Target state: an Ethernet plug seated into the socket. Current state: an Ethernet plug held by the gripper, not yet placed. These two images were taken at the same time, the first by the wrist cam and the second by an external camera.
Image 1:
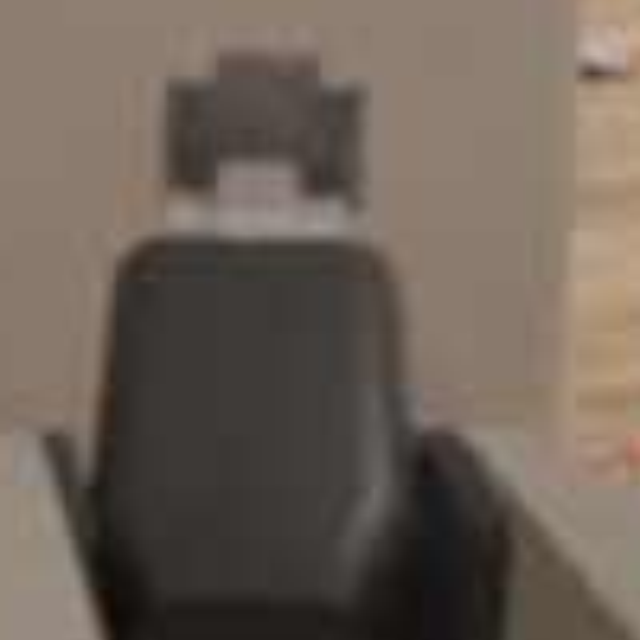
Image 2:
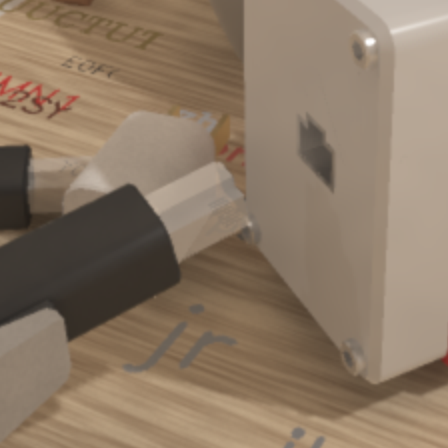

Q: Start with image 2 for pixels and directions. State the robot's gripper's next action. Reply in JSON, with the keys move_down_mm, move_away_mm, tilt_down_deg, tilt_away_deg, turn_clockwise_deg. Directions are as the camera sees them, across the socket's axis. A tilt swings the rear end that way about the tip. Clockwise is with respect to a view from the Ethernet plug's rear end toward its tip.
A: {"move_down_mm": -2.3, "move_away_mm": -2.1, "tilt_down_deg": -9, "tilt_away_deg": -6, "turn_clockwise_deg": 0}
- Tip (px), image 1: [255, 240]
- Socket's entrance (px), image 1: [264, 147]
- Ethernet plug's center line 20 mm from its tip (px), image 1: [254, 375]
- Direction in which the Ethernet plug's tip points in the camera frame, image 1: [0.14, -0.35, 0.93]
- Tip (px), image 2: [232, 192]
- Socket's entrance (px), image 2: [315, 152]
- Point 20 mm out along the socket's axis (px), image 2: [215, 183]
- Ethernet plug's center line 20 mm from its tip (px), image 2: [130, 244]
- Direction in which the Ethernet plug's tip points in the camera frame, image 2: [0.85, -0.37, 0.38]
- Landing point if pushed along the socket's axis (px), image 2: [314, 166]
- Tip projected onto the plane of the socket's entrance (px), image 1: [260, 190]
